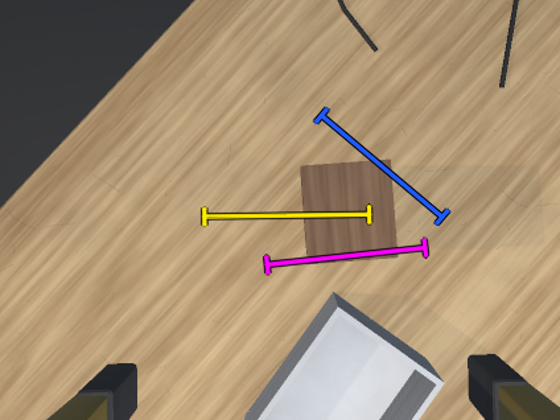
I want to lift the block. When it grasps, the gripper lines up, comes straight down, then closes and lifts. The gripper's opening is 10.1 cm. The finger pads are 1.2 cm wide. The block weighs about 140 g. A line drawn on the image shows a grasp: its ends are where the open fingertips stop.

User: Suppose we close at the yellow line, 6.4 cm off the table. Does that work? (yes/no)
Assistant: no
